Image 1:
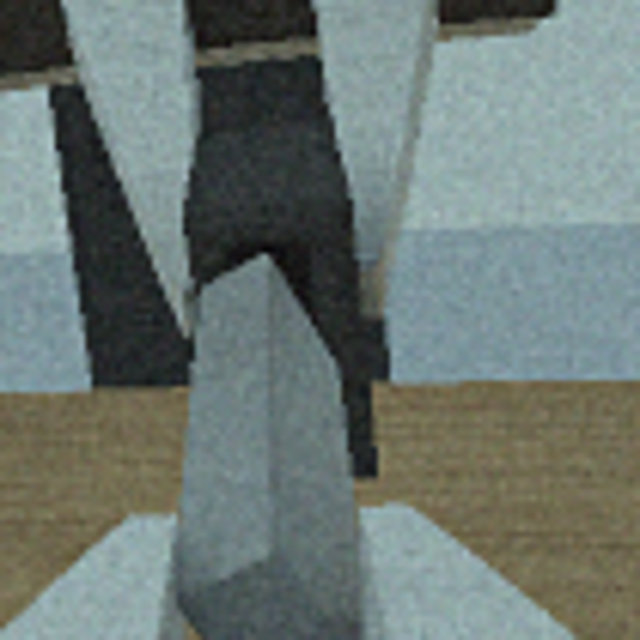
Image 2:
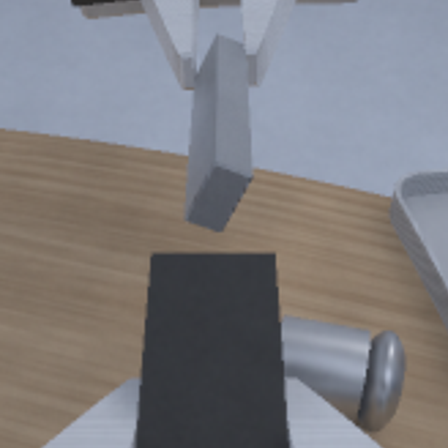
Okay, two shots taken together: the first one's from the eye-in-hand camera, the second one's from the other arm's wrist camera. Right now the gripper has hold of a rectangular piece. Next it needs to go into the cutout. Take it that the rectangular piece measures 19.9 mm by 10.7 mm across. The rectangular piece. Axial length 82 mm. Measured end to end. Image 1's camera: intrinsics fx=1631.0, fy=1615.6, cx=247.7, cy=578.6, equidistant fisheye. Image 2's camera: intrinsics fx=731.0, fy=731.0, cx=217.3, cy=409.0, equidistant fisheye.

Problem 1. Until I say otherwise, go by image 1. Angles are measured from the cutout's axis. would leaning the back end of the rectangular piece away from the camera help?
no
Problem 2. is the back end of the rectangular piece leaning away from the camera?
yes
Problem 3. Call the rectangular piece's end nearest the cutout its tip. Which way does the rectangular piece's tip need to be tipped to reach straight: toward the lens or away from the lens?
Away from the lens, by 3°.
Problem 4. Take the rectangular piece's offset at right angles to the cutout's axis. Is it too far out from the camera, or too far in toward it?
Too far in toward the camera, 7 mm.
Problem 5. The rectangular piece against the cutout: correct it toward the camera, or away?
away
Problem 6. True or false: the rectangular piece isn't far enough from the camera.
True
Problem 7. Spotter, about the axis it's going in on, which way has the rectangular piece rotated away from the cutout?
Counterclockwise
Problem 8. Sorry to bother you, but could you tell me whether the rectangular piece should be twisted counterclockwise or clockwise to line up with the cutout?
Clockwise
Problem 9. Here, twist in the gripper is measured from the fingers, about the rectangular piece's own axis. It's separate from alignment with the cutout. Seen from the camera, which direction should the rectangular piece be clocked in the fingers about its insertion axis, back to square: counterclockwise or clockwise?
clockwise
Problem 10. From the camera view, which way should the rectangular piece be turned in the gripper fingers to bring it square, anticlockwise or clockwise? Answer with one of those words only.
clockwise
